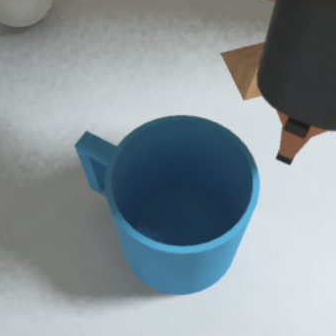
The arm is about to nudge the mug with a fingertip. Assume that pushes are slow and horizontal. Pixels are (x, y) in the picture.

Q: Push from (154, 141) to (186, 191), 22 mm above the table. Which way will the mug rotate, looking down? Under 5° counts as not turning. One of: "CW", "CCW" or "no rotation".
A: CW
